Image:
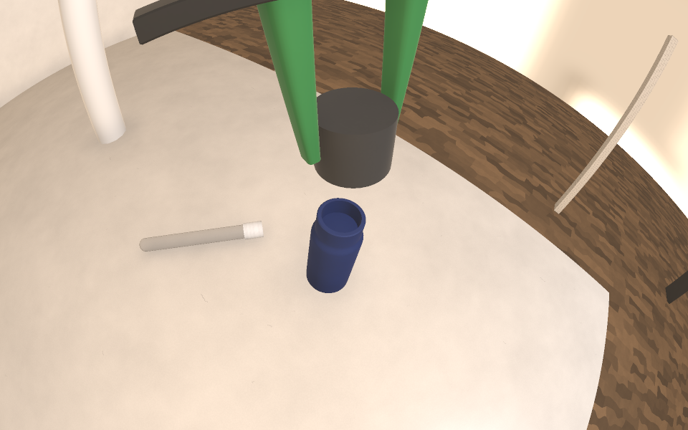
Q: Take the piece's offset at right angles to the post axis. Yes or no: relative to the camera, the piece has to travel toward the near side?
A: No
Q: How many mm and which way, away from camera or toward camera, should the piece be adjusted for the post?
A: 5.5 mm away from the camera.
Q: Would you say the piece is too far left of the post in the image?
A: Yes
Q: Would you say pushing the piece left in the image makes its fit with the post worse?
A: Yes
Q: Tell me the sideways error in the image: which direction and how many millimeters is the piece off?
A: Left, 1.3 mm
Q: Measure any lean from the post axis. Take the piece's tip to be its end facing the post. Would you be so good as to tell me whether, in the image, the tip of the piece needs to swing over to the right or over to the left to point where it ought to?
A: It needs to swing 9° over to the left.
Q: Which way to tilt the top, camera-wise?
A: Away from the camera.
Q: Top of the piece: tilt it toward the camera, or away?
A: Away
